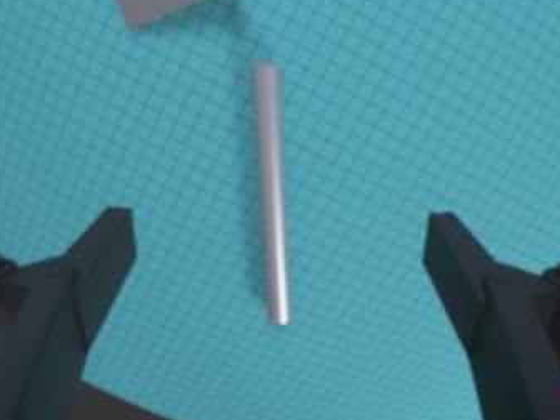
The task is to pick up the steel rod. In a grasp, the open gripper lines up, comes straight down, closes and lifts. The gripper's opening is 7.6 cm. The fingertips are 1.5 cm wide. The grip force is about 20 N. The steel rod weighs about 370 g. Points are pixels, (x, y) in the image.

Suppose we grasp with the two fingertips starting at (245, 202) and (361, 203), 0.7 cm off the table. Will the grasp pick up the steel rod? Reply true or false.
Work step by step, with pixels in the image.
Way in: clear.
The fingers overlap it by 1.1 cm from their tips.
Width at the pads: 1.7 cm
Once gripped, the pads press on it head-on.
Weight: about 370 g
Center of mass: (272, 204), 0.0 cm horizontally from the middle of where it's gripped
The pads can hold that.
Answer: true
